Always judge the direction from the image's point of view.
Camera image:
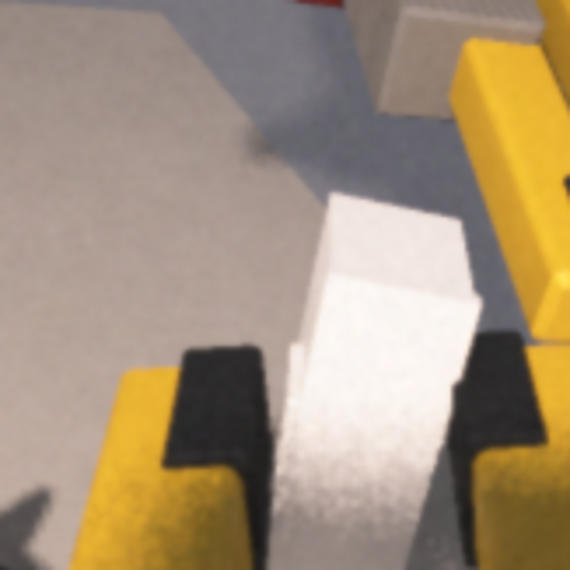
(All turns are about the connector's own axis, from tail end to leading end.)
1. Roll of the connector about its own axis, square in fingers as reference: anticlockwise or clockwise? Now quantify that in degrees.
16° clockwise
